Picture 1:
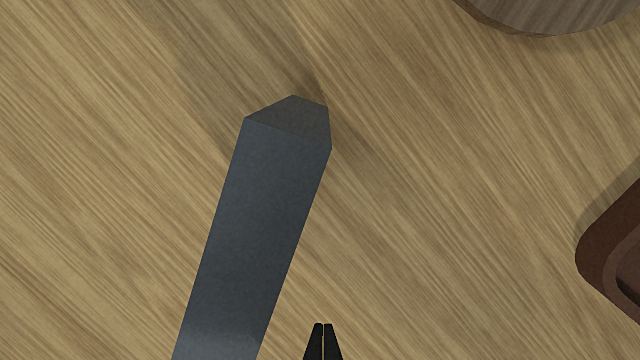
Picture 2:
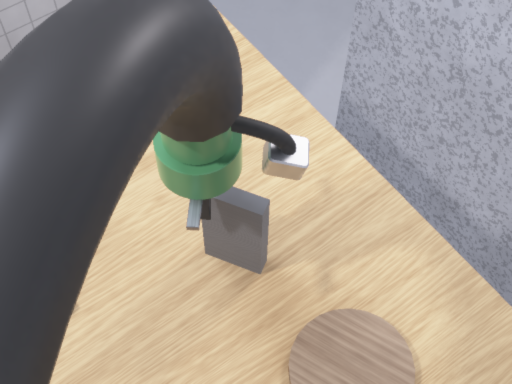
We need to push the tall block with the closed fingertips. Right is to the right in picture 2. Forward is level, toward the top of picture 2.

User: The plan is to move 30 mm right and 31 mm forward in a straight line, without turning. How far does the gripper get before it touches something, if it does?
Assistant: About 12 mm
